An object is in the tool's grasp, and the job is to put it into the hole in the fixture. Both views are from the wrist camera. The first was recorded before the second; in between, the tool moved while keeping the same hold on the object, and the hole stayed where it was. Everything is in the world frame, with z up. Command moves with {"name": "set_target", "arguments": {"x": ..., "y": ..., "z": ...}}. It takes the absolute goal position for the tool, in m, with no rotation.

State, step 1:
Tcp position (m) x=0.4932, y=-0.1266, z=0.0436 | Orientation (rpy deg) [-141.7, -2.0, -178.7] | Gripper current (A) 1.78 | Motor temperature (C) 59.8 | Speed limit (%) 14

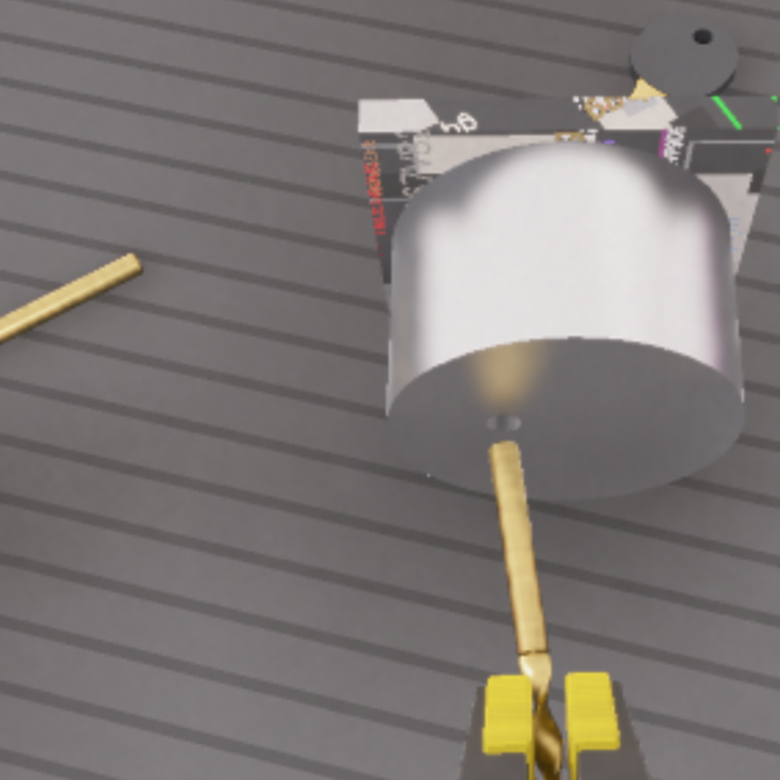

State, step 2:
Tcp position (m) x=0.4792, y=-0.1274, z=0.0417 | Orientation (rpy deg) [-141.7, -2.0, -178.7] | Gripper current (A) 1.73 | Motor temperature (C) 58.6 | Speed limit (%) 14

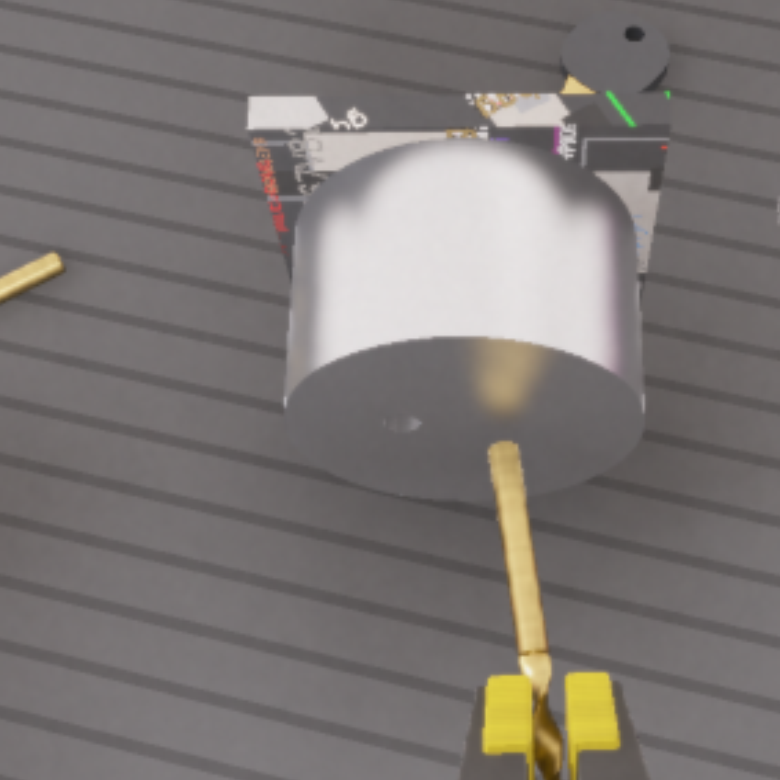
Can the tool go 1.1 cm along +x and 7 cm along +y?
{"name": "set_target", "arguments": {"x": 0.4902, "y": -0.0574, "z": 0.0417}}
